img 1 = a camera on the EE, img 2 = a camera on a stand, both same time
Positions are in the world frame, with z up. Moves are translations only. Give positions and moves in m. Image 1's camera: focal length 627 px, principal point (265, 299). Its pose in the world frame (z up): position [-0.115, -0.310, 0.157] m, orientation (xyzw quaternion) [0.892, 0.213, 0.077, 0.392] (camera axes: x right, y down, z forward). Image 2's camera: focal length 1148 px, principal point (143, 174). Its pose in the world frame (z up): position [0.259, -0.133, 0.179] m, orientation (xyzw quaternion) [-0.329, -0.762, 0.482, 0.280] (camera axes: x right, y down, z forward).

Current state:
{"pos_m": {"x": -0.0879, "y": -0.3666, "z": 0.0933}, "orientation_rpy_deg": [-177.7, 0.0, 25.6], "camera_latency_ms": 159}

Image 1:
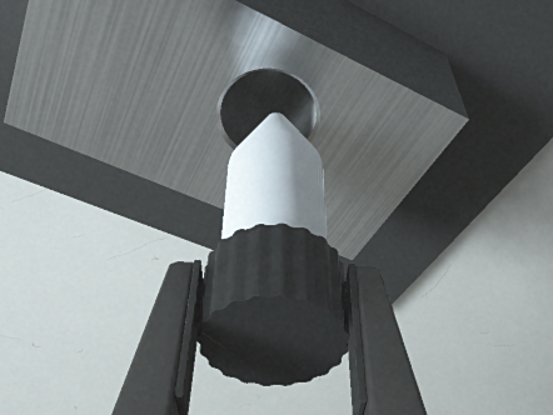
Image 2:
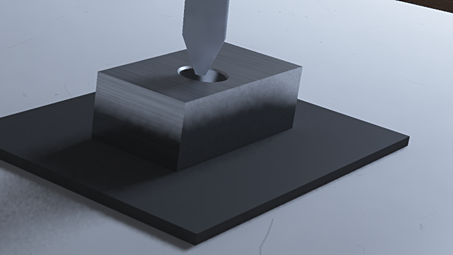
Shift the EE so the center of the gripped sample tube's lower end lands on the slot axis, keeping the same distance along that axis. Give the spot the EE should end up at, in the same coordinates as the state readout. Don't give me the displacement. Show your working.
Now at {"x": -0.0879, "y": -0.3666, "z": 0.0933}
Move by {"x": -0.0017, "y": 0.0000, "z": 0.0000}
x: -0.0879 - 0.0017 = -0.0896
y: -0.3666 + 0.0000 = -0.3666
z: 0.0933 + 0.0000 = 0.0933
Answer: {"x": -0.0896, "y": -0.3666, "z": 0.0933}
